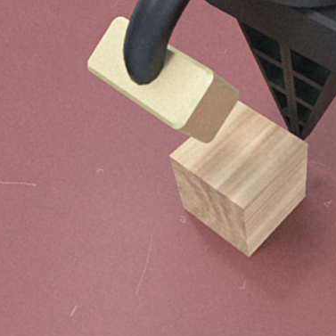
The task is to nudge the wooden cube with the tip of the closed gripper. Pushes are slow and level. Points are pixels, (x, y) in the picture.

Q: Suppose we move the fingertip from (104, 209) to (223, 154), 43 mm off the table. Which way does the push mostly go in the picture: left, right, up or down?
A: right

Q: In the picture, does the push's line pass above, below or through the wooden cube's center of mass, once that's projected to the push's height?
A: Above it

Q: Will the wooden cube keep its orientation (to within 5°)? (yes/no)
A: no
